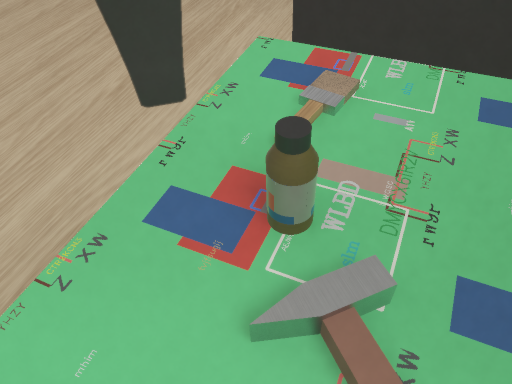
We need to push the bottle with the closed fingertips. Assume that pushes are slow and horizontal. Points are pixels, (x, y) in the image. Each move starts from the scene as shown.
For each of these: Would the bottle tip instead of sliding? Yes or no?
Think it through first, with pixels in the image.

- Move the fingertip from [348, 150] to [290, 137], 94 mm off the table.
Center of mass: [291, 182]
The push is 94 mm up, and the edge of the base is 22 mm past the center of mass.
Tipping takes table friction over about 0.2, and most tables have more.
Answer: Yes

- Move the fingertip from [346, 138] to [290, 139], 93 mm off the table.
Center of mass: [291, 182]
The push is 93 mm up, and the edge of the base is 22 mm past the center of mass.
Tipping takes table friction over about 0.2, and most tables have more.
Answer: Yes
